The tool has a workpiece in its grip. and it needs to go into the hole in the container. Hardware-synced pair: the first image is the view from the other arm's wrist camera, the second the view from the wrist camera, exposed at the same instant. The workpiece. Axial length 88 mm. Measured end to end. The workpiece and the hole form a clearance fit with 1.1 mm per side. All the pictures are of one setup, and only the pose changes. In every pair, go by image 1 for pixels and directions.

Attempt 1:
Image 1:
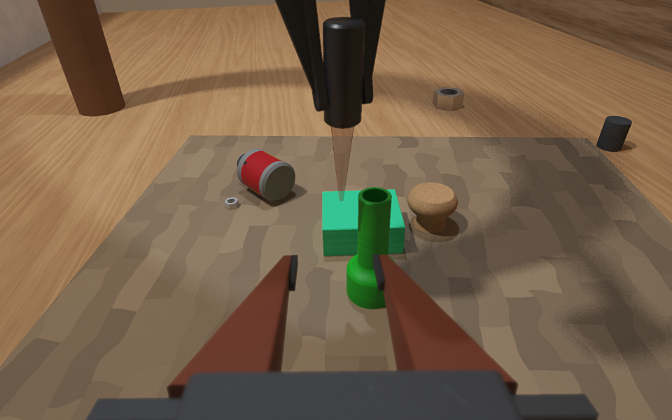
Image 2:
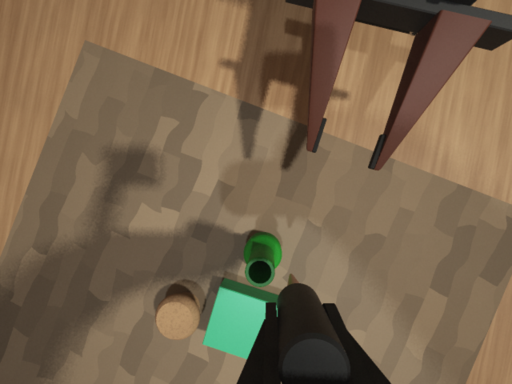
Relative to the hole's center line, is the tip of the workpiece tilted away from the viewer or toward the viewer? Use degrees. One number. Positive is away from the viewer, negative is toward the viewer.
1

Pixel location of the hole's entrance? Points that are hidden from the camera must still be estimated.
(374, 195)

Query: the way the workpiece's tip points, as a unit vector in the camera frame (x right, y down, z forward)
[0.00, 0.81, 0.59]

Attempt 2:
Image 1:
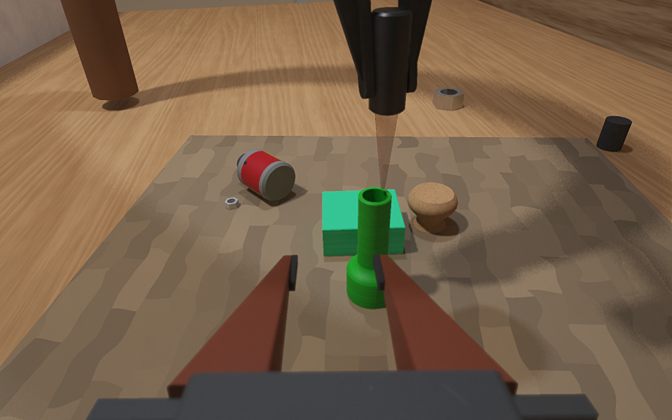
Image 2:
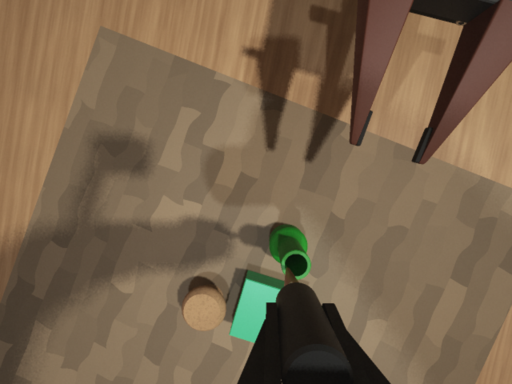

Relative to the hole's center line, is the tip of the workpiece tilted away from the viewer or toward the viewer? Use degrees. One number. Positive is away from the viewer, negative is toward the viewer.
0

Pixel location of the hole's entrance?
(374, 195)

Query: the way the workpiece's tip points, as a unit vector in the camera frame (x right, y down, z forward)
[0.03, 0.82, 0.57]

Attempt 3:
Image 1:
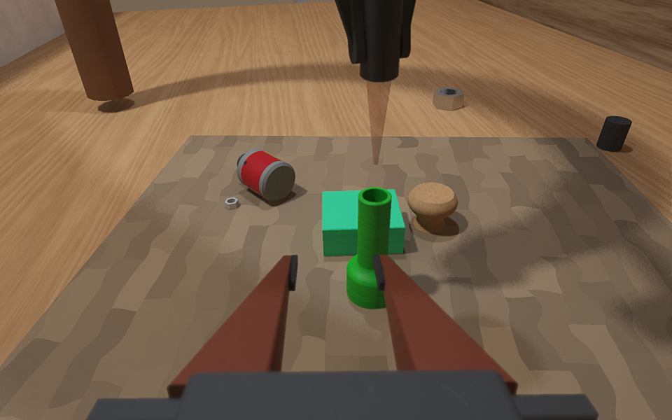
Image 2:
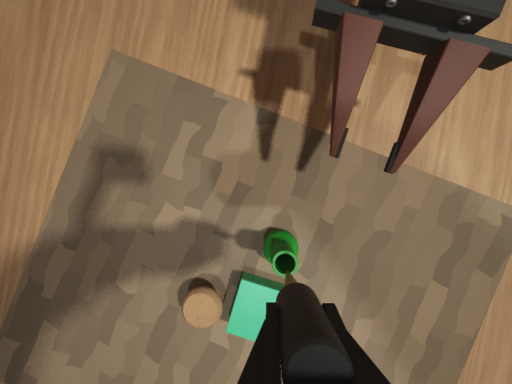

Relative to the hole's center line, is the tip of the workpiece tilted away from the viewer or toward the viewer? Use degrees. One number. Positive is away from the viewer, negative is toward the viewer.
0

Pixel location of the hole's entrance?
(374, 195)

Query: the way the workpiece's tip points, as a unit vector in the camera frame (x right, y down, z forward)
[0.03, 0.82, 0.57]

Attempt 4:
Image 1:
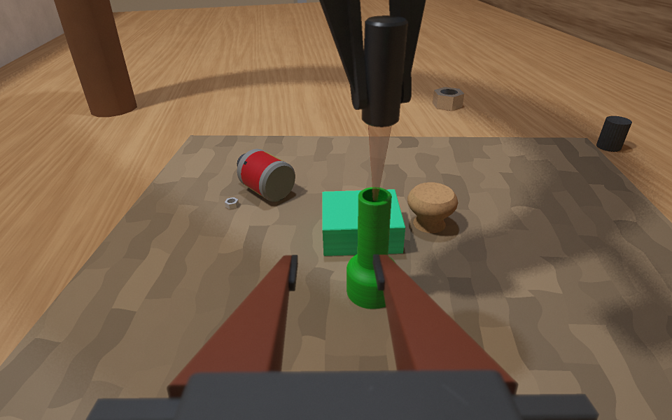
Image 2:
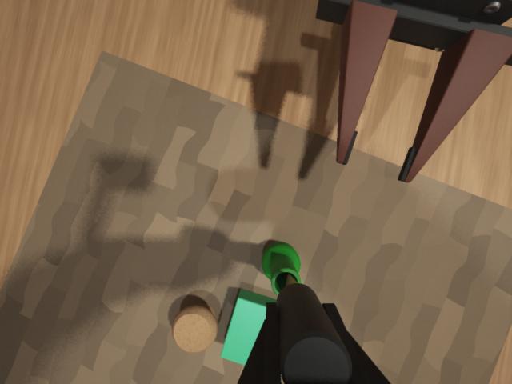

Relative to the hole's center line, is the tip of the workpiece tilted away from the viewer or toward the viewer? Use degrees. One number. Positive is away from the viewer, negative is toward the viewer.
0

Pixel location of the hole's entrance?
(374, 195)

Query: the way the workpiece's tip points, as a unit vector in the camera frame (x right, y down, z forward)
[0.01, 0.82, 0.58]

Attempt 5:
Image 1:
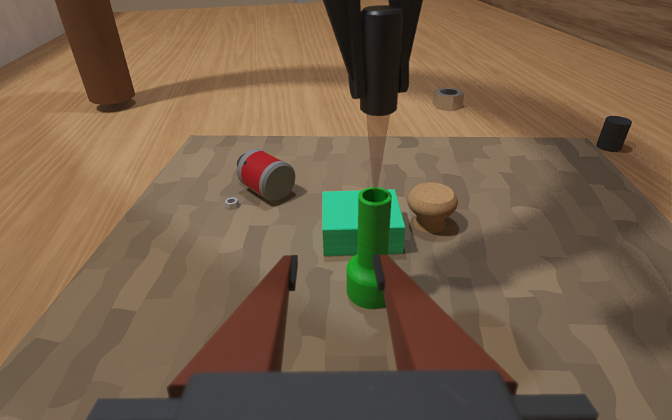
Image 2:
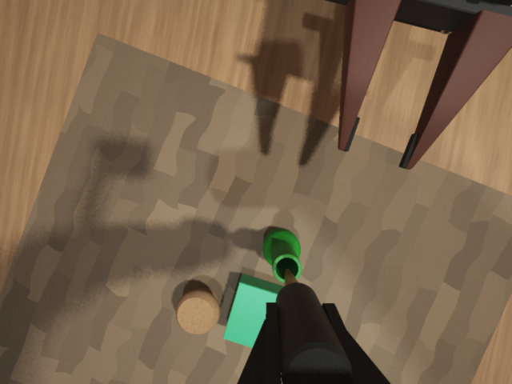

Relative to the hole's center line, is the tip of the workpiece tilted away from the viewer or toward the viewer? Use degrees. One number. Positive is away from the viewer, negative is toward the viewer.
0

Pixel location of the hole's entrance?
(374, 195)

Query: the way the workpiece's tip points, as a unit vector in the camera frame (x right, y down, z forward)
[0.03, 0.82, 0.57]
